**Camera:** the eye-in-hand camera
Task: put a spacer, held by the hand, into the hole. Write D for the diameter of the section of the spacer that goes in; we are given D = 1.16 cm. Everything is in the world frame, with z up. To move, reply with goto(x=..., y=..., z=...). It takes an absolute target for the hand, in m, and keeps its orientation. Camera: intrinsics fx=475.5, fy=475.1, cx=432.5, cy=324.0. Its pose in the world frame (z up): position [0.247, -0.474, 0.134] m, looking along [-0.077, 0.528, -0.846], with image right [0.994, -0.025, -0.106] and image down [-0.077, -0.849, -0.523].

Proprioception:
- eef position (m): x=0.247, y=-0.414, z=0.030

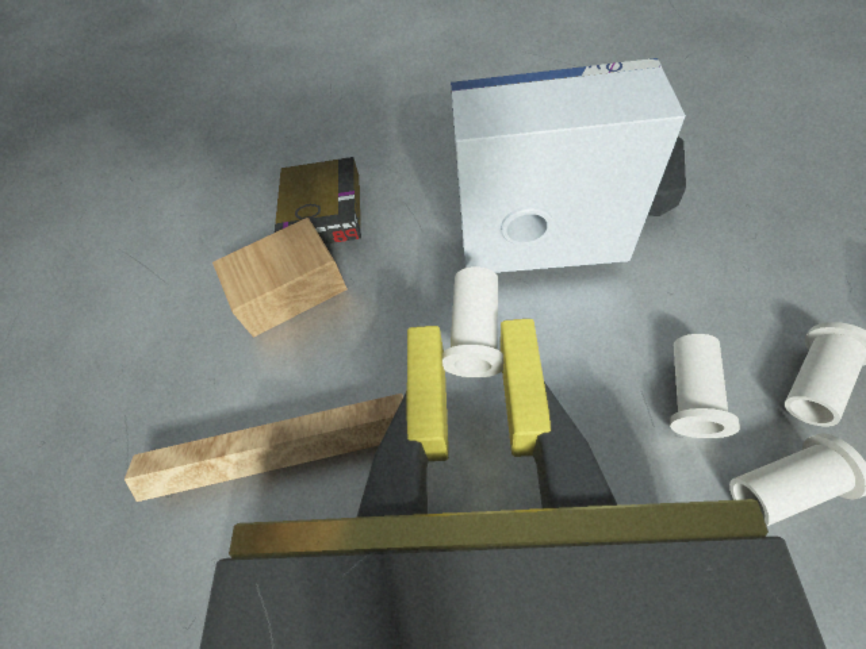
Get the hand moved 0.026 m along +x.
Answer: goto(x=0.273, y=-0.414, z=0.030)
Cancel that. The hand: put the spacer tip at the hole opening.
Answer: goto(x=0.263, y=-0.394, z=0.026)
